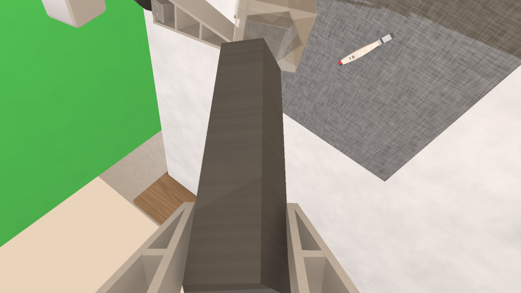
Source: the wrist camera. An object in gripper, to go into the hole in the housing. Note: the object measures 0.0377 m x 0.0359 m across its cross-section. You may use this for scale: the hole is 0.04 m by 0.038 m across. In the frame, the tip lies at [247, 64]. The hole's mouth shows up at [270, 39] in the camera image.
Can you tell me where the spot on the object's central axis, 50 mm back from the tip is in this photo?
[243, 129]
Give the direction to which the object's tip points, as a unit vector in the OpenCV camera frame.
[0.01, -0.80, 0.61]
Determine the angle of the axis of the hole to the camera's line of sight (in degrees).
32.6 deg
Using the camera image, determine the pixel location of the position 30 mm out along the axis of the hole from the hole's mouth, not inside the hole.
[271, 68]
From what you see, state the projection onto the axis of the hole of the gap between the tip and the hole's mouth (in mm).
28.7 mm
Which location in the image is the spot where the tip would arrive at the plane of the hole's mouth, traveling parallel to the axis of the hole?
[249, 36]
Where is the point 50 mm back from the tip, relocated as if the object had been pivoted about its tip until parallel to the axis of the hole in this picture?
[243, 129]
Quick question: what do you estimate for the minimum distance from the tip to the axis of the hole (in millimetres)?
14.0 mm
